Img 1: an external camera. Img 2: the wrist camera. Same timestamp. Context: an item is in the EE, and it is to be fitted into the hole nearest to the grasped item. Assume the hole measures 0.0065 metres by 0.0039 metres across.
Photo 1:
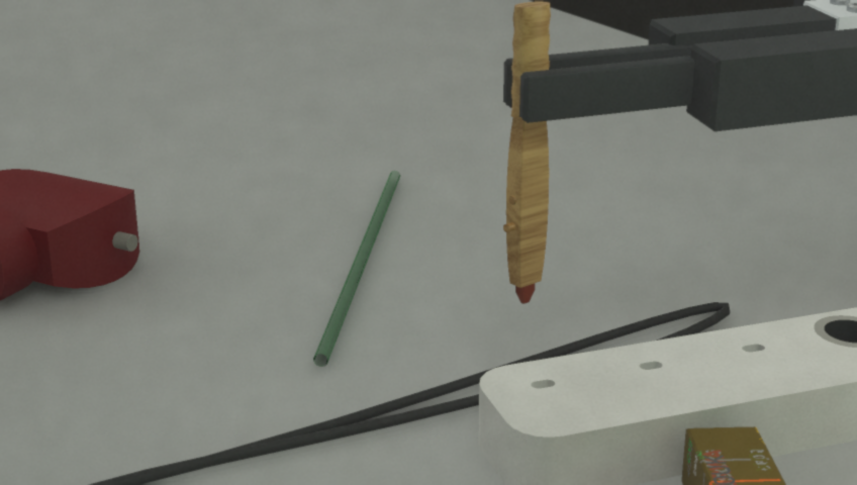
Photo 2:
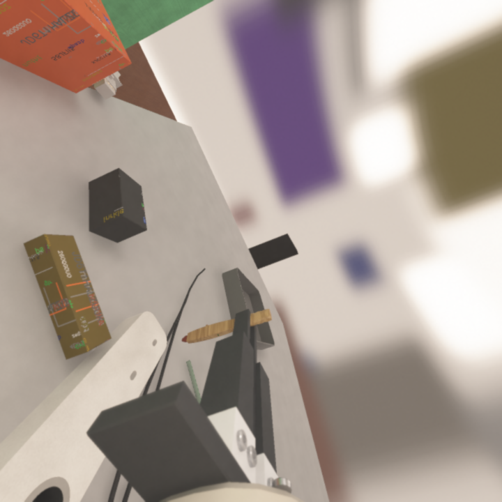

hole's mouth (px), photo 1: x=543, y=384
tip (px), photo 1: x=525, y=302
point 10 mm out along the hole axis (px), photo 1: x=544, y=349
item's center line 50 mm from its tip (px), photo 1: x=529, y=113
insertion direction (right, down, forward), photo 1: [0.00, 0.92, 0.39]
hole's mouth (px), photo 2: x=154, y=342
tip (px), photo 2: x=182, y=340
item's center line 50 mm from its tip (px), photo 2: x=238, y=323
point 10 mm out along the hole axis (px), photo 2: x=165, y=338
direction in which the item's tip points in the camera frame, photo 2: [-0.94, 0.31, 0.12]
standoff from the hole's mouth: 20.4 mm
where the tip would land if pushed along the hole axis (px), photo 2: x=160, y=347
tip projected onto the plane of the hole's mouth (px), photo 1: x=523, y=372

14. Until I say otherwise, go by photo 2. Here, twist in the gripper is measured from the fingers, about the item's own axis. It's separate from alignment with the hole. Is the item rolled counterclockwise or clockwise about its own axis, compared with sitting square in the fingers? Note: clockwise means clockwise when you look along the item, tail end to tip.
counterclockwise

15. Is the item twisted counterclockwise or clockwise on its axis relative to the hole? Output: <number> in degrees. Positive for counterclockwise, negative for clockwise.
20.5

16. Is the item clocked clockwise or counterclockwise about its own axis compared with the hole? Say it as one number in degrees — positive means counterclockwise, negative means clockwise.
20.5

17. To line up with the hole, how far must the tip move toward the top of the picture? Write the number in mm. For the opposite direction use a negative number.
5.3

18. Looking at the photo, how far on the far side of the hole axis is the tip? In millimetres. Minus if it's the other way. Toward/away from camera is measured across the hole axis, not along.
6.0

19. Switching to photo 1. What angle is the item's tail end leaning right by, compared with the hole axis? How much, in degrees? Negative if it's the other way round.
-0.2
